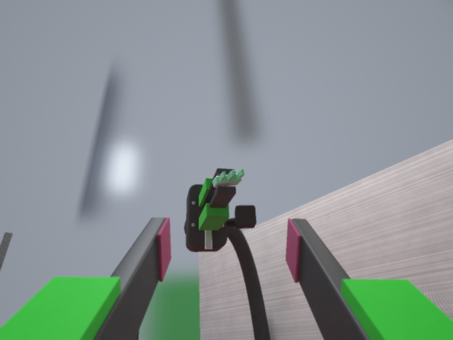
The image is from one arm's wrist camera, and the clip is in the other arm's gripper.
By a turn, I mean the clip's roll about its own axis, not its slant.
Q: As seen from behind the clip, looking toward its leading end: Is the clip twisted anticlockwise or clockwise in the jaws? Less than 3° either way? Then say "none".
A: Clockwise
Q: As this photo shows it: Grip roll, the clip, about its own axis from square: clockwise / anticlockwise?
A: Anticlockwise
